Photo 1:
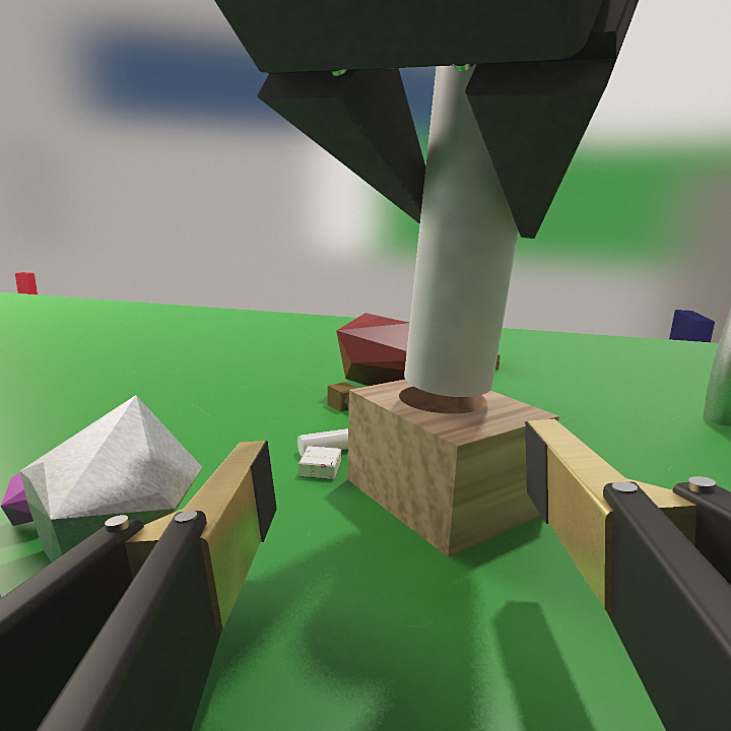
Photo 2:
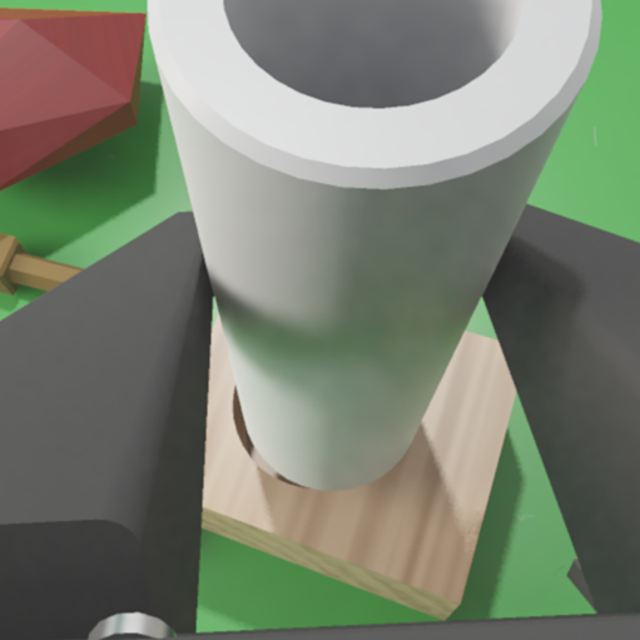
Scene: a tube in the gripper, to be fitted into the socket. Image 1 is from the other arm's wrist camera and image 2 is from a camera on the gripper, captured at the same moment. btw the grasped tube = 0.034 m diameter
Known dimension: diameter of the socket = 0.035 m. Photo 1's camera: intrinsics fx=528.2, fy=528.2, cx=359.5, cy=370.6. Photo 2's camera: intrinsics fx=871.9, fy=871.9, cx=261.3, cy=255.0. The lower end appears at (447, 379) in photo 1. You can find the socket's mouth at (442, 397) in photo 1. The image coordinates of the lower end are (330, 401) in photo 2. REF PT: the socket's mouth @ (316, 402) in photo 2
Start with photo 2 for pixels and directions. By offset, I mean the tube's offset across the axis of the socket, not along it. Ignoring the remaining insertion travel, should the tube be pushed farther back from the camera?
Yes.
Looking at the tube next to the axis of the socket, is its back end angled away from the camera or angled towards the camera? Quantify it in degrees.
Towards, 2.2 degrees
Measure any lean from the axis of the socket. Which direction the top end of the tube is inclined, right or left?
It is inclined to the right.
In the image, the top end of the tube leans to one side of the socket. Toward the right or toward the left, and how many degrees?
Toward the right, 3.8°
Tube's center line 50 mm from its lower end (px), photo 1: (465, 249)
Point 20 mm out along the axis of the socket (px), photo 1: (445, 349)
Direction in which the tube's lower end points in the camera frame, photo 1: [-0.07, 0.93, 0.35]
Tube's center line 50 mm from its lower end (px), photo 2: (340, 305)
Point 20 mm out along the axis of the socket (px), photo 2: (310, 369)
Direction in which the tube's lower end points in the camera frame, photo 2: [0.04, 0.42, 0.90]
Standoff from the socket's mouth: 8.9 mm
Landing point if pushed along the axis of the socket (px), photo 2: (332, 414)
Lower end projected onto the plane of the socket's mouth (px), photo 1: (446, 401)
